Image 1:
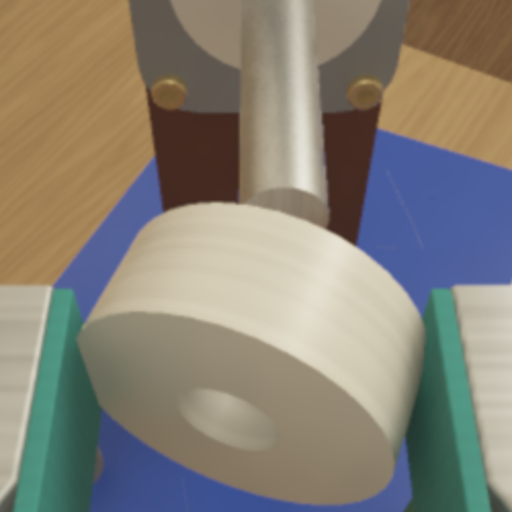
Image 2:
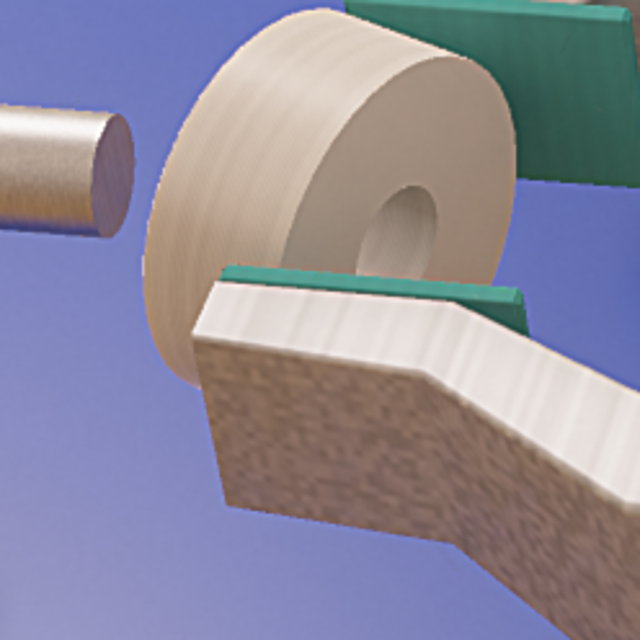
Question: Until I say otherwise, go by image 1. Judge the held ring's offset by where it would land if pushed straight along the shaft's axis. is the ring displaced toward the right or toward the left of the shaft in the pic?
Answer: toward the left
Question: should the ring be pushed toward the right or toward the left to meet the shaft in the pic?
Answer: toward the right
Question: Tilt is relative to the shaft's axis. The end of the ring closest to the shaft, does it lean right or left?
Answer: It leans right.
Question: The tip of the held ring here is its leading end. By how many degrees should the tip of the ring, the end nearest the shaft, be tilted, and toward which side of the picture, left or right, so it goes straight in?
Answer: 21° to the left
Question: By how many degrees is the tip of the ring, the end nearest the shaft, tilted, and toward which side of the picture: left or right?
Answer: 21° to the right
